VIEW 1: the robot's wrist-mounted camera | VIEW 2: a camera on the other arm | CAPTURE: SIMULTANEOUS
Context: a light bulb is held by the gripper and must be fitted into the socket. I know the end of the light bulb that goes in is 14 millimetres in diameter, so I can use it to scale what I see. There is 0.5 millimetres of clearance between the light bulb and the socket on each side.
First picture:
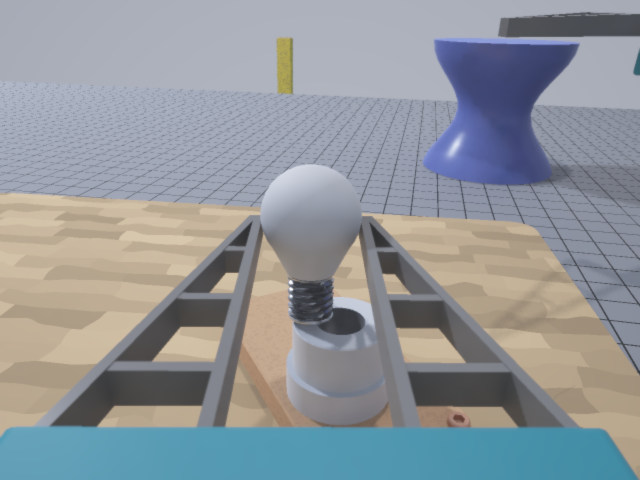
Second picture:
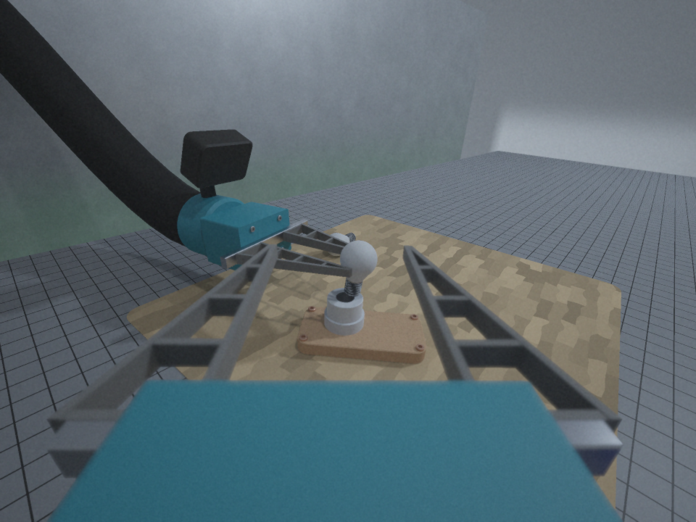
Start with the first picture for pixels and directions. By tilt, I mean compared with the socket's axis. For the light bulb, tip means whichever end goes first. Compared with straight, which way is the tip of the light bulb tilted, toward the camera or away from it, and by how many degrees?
Toward the camera, 7°
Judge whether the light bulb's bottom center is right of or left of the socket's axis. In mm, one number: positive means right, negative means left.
-9.0
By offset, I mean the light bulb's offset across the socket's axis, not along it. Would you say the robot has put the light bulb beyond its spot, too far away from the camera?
Yes
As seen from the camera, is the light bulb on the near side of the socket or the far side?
far
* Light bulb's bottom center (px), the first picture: [310, 315]
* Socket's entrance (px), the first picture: [340, 320]
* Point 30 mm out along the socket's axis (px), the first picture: [343, 228]
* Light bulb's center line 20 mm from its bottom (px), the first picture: [311, 252]
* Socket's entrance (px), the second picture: [345, 297]
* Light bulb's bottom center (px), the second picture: [352, 291]
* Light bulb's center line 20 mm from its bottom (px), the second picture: [356, 271]
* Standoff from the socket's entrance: 0.9 mm
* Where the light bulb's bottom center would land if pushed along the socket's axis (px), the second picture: [352, 292]
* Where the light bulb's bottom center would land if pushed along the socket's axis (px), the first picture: [310, 318]
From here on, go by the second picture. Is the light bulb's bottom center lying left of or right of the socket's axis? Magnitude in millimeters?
5.3 mm right
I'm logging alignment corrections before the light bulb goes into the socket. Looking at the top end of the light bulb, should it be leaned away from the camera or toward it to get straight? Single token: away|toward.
away
